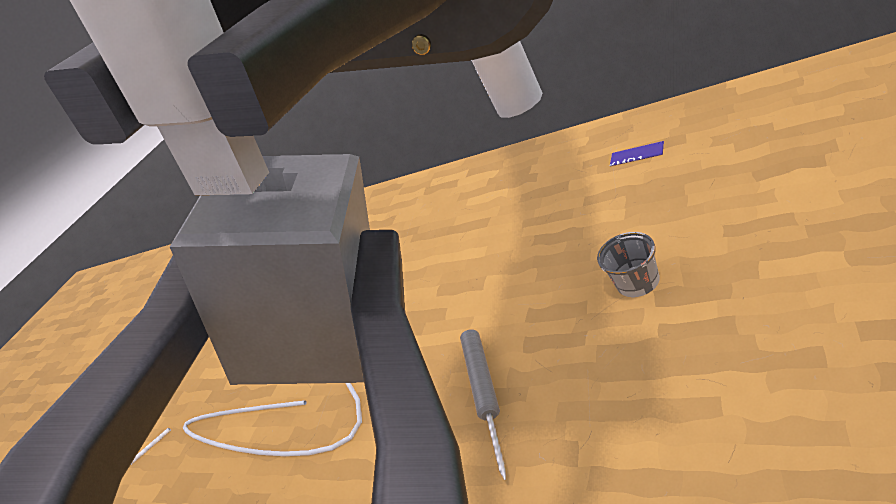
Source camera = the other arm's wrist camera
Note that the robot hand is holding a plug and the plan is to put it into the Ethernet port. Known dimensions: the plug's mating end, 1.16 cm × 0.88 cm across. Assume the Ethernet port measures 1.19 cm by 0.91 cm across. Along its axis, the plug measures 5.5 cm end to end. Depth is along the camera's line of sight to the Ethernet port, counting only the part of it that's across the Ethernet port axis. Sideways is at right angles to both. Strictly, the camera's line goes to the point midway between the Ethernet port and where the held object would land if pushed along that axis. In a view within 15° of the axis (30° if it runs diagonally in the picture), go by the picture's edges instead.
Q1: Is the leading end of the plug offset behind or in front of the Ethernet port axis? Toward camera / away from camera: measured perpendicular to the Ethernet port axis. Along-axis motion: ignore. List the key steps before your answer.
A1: Tip at (232, 184), Ethernet port at (265, 182)
Gap along the axis ≈ 8.8 mm
Pushed straight in, it lands at (245, 224)
Its miss has a component of 36.4 px toward the viewer
Scale that way ≈ 2.74 px/mm
Offset = 36.4 / 2.74 = 13.3 mm
Final answer: In front
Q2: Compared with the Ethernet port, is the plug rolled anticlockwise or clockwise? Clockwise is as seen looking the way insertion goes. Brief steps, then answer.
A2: Across its tip, its midline runs from (205, 185) to (261, 184)
Matched to the Ethernet port, that would run from (202, 189) to (264, 180)
So it's rolled about 12° clockwise
Final answer: Clockwise
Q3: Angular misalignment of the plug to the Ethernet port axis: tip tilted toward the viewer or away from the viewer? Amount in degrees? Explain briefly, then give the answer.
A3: If it were straight, the plug would be seen about 60° from end-on
It's seen about 64° from end-on
Its rear end leans 64 - 60 = 4° away from the viewer, so its tip points toward the viewer
Final answer: 4° toward
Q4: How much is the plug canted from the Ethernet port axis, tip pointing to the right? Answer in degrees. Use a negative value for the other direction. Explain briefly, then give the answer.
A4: Tip at (232, 184)
20 mm back along its center line: (180, 77)
If it were straight, that would be at (198, 75)
The difference has a component of 18.1 px to the left
At about 6.89 px/mm, that's 18.1 / 6.89 = 2.6 mm
Its rear end leans asin(2.6 / 20) = 7° that way, so its tip points to the right
Final answer: +7
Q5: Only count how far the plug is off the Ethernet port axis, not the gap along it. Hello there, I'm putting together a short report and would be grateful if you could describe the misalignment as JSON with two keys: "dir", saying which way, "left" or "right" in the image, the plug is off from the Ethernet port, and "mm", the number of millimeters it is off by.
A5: {"dir": "left", "mm": 5.9}
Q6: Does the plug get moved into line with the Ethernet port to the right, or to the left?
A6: right
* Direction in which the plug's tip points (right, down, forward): [0.17, 0.76, 0.63]
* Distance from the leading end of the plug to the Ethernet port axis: 14.5 mm
